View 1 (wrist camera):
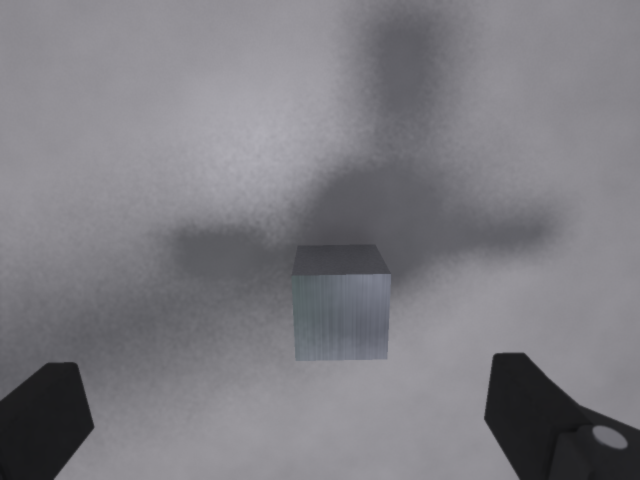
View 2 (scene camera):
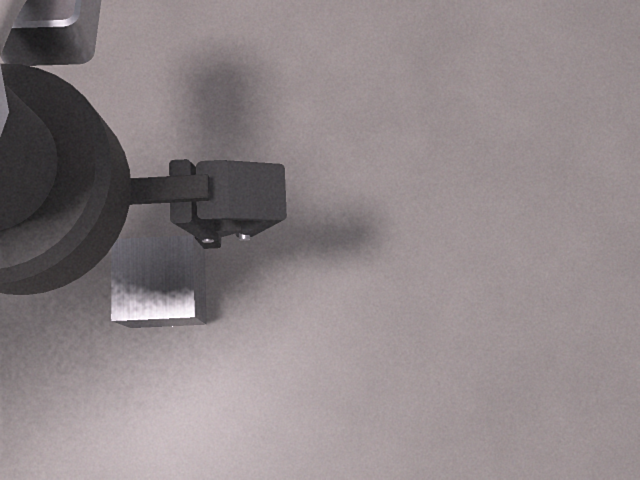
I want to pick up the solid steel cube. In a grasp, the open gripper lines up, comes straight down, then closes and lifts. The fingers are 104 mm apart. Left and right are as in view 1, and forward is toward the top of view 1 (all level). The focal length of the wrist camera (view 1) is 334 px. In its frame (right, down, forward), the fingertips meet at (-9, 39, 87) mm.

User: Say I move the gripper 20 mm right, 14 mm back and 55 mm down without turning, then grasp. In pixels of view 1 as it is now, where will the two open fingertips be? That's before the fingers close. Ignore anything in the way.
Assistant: (224, 328) and (466, 322)

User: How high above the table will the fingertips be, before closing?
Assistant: 45 mm

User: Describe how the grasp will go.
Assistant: The fingers miss it, and close on air.

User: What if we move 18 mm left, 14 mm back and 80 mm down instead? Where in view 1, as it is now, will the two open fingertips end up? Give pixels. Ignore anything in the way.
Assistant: (164, 302) and (371, 297)

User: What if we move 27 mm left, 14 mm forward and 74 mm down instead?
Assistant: (129, 253) and (355, 248)
